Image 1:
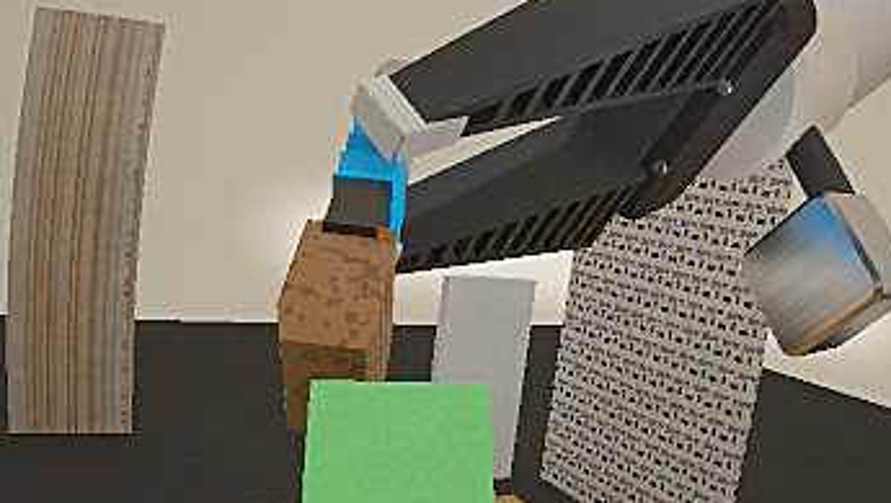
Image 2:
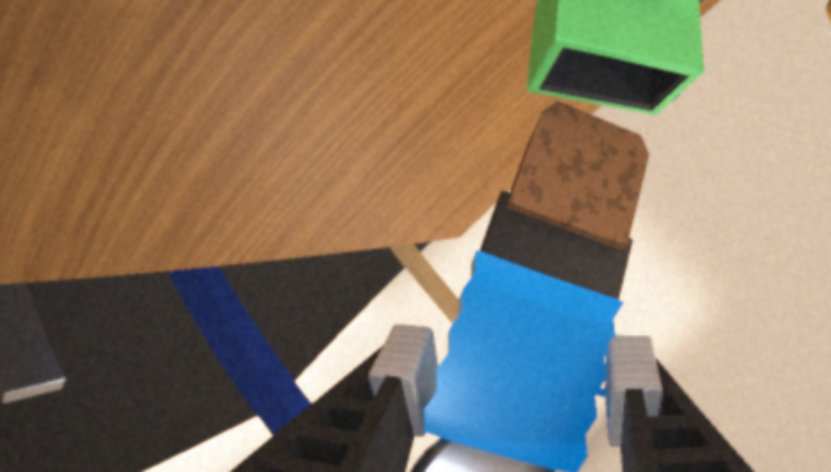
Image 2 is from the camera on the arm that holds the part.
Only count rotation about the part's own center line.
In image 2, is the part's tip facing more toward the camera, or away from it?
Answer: Away
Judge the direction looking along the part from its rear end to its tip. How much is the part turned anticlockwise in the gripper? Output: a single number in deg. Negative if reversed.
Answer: -15.7
